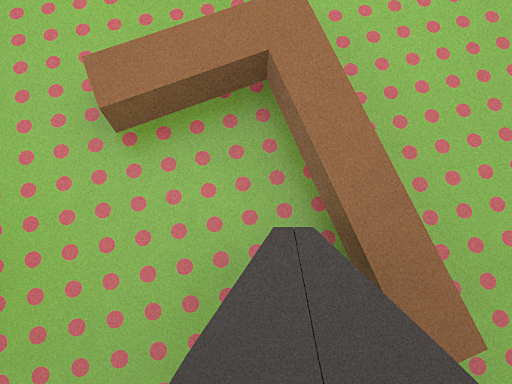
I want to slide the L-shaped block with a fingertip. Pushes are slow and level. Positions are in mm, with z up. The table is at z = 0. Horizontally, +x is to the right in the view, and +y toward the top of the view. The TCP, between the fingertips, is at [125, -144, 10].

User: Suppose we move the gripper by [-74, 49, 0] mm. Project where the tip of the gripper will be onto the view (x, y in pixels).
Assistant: [11, 68]

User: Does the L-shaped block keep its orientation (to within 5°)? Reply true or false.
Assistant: true
